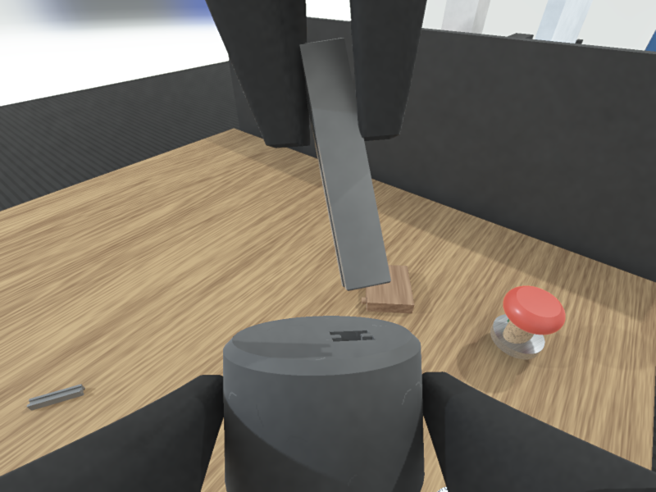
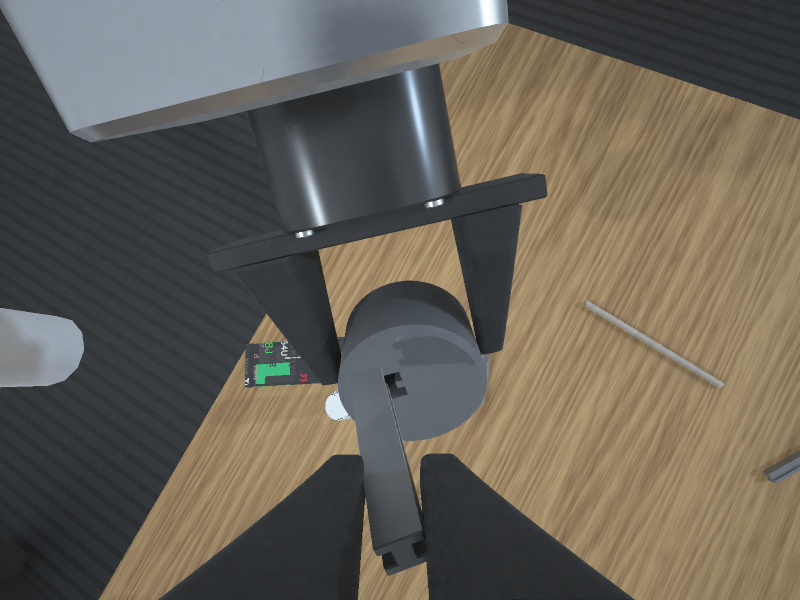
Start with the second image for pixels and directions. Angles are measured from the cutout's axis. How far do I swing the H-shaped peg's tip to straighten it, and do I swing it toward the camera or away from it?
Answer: 3.0°, toward the camera
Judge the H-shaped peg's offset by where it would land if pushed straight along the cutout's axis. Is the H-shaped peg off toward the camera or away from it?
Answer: toward
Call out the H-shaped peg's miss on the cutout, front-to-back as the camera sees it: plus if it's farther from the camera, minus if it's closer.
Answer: -13 mm
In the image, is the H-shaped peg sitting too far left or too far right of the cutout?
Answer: Left
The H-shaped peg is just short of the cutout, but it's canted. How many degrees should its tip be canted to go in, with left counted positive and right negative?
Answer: -9.1°
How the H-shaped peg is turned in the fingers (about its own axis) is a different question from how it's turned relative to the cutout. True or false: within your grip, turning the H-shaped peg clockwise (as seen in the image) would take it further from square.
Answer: False
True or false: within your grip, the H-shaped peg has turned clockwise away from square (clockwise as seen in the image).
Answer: False
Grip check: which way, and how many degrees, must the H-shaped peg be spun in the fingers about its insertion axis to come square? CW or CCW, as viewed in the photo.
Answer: CW 16.2°
